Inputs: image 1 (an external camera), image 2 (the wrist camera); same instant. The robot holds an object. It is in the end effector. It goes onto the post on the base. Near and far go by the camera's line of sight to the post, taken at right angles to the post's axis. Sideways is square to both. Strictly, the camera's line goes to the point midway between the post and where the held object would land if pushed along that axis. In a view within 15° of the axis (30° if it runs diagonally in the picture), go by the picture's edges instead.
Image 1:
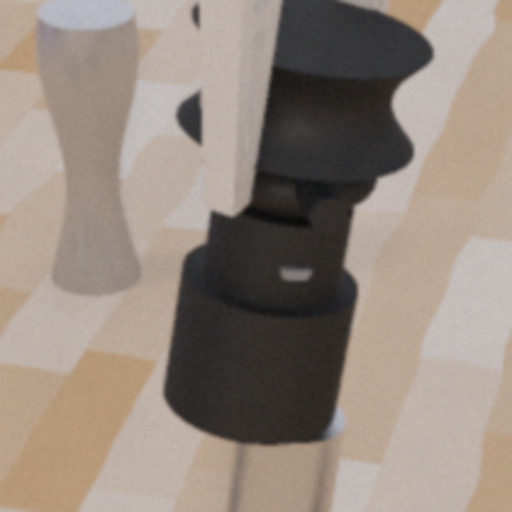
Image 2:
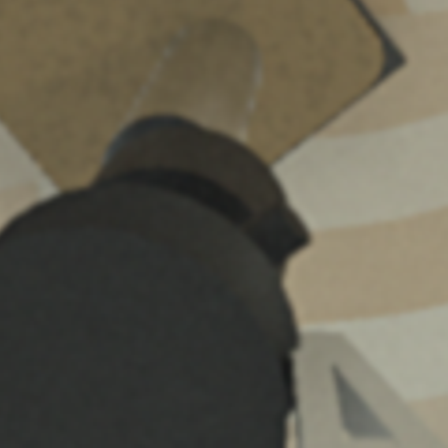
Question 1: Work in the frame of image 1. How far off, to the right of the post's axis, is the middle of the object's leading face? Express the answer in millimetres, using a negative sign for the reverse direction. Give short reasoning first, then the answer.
Leading end at [249, 402], post at [292, 415]
Gap along the axis ≈ 1.4 mm
Pushed straight on, it lands at [247, 410]
Its miss has a component of 44.6 px to the left
Scale that way ≈ 7.15 px/mm
Offset = 44.6 / 7.15 = 6.2 mm
=> -6.2
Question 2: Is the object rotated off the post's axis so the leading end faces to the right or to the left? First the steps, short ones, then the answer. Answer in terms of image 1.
Leading end at [249, 402]
50 mm back along its center line: [306, 70]
If it were straight, that would be at [294, 72]
The difference has a component of 11.7 px to the right
At about 7.69 px/mm, that's 11.7 / 7.69 = 1.5 mm
Its back end leans asin(1.5 / 50) = 2° that way, so its leading end points to the left
=> left
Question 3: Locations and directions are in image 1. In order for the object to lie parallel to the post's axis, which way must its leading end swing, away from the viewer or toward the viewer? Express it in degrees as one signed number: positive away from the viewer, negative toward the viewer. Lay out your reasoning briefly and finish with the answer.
If it were straight, the object would be seen about 60° from end-on
It's seen about 62° from end-on
Its back end leans 62 - 60 = 2° away from the viewer, so its leading end points toward the viewer
=> 2
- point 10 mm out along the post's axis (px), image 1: [301, 353]
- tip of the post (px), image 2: [165, 177]
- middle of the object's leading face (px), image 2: [188, 228]
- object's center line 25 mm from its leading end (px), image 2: [154, 297]
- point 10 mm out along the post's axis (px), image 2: [155, 202]
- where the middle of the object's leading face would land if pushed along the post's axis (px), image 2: [189, 225]
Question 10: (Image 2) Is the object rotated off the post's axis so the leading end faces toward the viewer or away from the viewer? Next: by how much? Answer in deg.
0°
